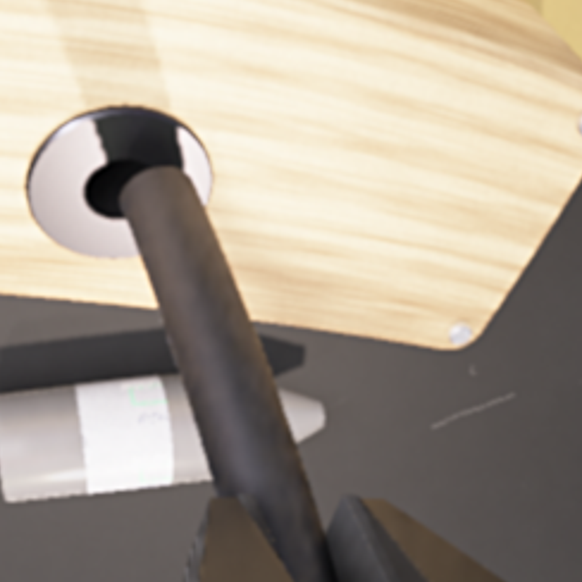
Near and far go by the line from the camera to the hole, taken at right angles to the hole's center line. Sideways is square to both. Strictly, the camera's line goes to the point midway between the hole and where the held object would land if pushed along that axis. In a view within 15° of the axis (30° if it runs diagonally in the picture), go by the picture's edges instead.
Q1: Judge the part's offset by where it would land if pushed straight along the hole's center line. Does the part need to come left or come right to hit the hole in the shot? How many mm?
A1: Left, 4.1 mm
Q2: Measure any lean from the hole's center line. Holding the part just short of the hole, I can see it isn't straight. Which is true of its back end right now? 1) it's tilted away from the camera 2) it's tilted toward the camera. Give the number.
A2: 1
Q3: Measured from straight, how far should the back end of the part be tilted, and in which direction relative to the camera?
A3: 9°, toward the camera
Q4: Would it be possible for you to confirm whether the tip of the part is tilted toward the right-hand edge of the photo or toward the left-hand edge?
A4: It is tilted toward the left-hand edge.
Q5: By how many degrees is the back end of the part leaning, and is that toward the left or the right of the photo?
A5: 3°, toward the right.
